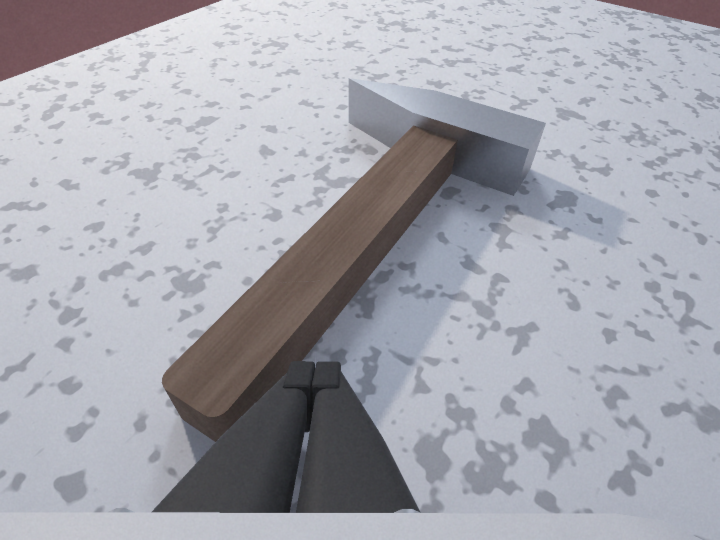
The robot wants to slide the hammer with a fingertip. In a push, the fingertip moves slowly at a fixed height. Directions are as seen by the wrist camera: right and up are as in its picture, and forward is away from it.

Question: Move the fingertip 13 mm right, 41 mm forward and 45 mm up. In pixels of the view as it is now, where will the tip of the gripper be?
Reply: (360, 237)

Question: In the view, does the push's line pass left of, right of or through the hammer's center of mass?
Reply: Left of it

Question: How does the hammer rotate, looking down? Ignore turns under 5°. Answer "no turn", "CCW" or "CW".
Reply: CW
